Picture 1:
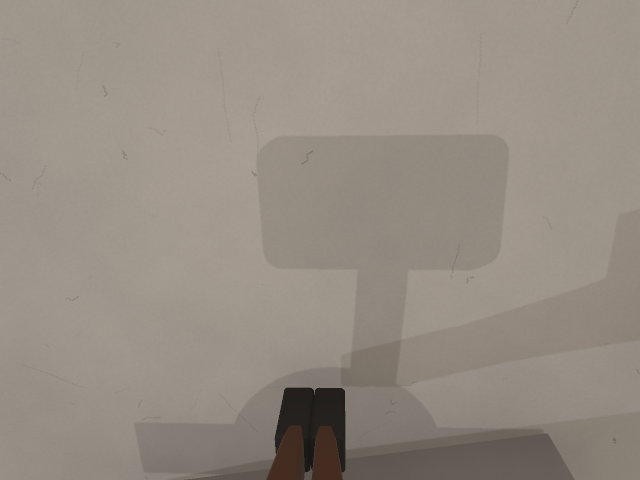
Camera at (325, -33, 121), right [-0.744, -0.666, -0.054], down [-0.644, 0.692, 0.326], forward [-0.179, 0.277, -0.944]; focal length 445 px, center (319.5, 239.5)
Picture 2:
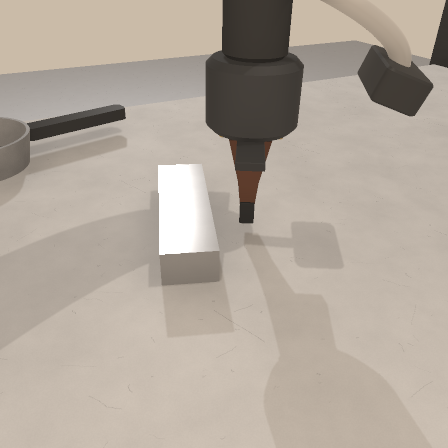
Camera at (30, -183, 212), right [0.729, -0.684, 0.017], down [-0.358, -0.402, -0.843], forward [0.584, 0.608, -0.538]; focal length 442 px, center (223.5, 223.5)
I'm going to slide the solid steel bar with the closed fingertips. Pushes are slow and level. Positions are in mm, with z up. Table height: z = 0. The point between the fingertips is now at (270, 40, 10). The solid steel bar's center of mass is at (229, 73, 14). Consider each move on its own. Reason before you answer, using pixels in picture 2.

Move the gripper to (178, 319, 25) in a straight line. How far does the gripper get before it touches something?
Path of the gripper's tip: (246, 218) to (9, 137)
Height above the table: 10 mm to 25 mm
After 31 mm, a finger hits the solid steel bar at (207, 195).
Answer: About 31 mm

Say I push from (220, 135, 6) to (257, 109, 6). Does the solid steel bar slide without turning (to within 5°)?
Center of mass: (184, 215)
Path: (136, 200) to (184, 197)
Looking along the push, its line passes 46 mm left of the center of mass.
Pushing on the left turns it clockwise.
Answer: No
